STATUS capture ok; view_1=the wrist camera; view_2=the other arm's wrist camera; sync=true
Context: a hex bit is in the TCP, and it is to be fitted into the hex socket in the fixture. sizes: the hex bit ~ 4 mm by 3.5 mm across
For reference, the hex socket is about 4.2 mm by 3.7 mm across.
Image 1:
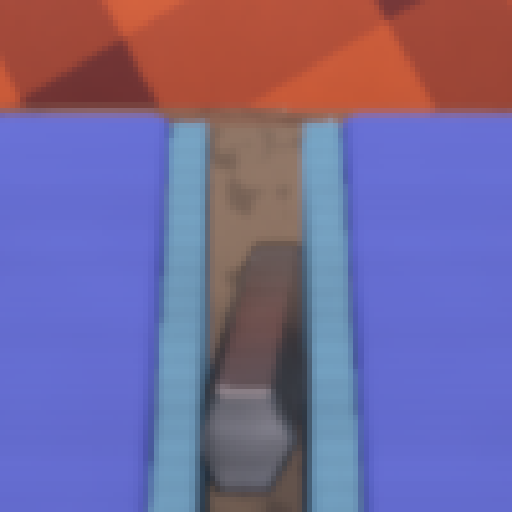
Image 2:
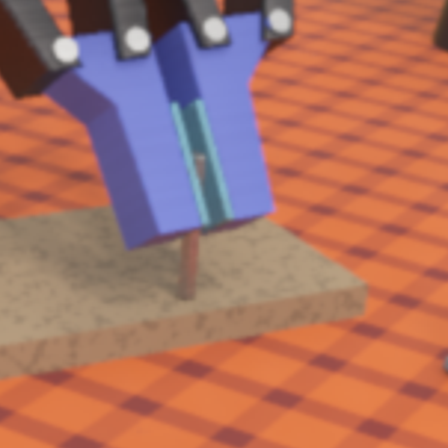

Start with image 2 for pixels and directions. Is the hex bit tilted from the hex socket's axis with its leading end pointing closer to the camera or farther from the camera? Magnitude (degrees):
0°
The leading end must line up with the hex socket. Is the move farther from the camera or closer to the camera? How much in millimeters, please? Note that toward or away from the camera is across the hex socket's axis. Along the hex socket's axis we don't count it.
0 mm
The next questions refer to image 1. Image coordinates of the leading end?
(276, 282)
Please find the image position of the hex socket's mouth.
(276, 282)
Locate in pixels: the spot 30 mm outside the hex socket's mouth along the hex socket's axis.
(241, 441)
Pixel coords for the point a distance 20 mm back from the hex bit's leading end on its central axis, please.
(257, 376)
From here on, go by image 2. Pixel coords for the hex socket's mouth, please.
(185, 297)
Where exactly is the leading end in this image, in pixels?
(186, 296)
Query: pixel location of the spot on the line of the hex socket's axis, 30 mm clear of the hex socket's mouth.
(196, 156)
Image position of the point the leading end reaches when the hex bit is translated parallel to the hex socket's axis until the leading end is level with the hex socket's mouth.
(186, 297)
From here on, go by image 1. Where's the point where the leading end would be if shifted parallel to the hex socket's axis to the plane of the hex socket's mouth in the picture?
(276, 281)
